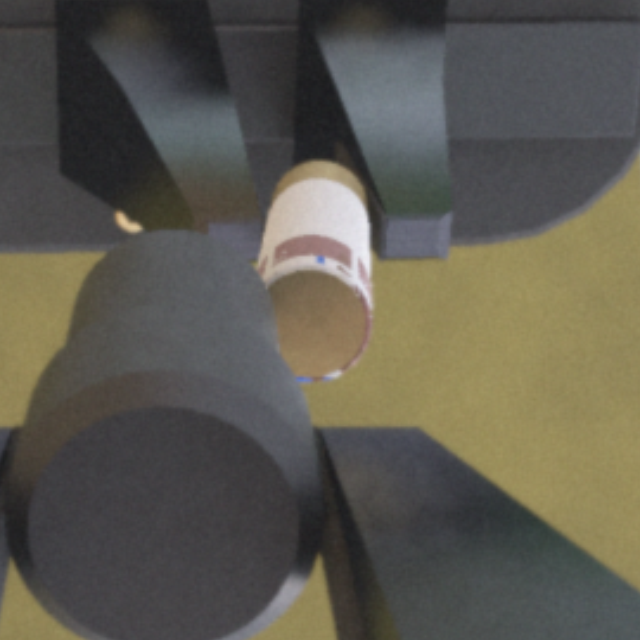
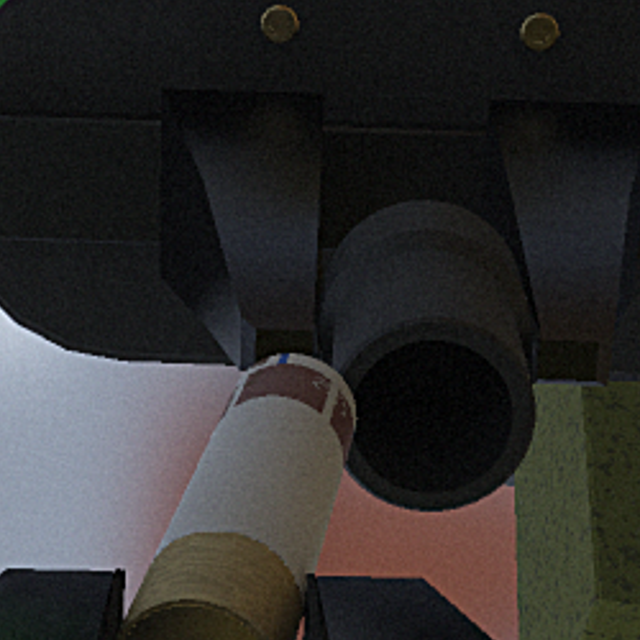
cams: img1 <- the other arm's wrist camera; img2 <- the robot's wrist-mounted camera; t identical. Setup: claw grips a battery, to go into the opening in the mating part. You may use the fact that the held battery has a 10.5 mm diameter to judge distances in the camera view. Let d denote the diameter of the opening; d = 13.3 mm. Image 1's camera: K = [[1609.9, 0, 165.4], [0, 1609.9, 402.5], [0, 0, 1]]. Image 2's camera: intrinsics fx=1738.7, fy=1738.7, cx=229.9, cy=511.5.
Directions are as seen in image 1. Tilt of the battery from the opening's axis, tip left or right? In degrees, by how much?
Left, 5 degrees
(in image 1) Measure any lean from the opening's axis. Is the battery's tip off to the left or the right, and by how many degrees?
The left, 5°
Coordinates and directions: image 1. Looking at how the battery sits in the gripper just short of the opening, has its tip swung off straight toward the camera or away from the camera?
Its tip has swung 3° toward the camera.
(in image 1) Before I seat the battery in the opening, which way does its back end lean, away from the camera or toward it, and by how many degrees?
Away from the camera, by 3 degrees.
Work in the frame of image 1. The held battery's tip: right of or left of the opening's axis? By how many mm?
Right, 11.3 mm
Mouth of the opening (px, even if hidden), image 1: [173, 326]
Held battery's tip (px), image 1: [308, 324]
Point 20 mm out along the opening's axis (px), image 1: [177, 258]
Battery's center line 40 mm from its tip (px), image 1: [318, 216]
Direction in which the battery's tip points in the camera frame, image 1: [-0.11, 0.34, -0.94]
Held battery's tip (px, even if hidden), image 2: [293, 412]
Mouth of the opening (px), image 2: [431, 417]
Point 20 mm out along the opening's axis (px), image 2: [439, 510]
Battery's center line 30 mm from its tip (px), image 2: [233, 573]
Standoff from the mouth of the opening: 0.6 mm
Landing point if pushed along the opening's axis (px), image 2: [293, 410]
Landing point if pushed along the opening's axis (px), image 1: [309, 326]
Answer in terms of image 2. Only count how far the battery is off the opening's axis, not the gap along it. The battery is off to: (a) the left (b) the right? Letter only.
a
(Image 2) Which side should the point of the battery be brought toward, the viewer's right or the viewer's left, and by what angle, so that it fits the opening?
The viewer's left, 5°
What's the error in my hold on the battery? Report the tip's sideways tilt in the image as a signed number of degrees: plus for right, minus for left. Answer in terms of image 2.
5°
